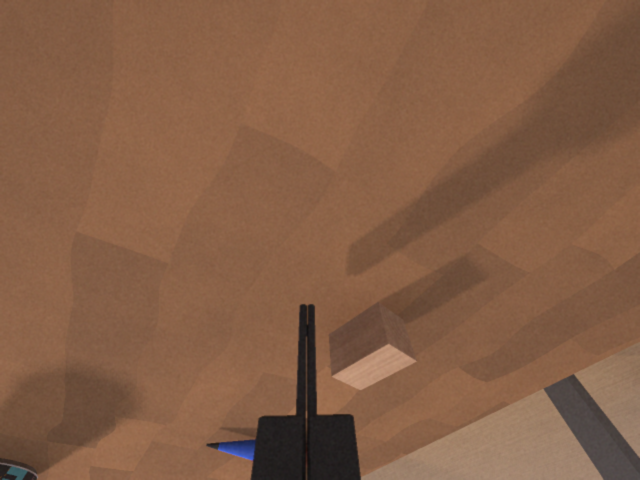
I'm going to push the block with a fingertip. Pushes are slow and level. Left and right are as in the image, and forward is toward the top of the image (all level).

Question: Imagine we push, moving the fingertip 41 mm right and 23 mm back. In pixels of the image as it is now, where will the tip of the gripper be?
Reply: (388, 344)

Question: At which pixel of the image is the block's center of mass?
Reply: (369, 346)

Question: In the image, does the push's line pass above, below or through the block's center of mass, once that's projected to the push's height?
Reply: Above it

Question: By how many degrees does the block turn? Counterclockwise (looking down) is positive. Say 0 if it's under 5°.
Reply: -39
